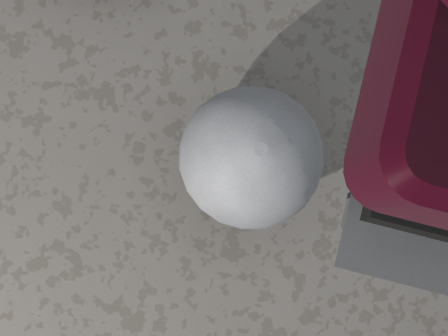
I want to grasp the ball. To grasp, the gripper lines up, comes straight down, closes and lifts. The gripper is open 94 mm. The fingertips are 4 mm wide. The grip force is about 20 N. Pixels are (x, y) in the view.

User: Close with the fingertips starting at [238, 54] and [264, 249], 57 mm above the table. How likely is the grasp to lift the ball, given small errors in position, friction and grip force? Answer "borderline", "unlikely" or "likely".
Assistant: borderline
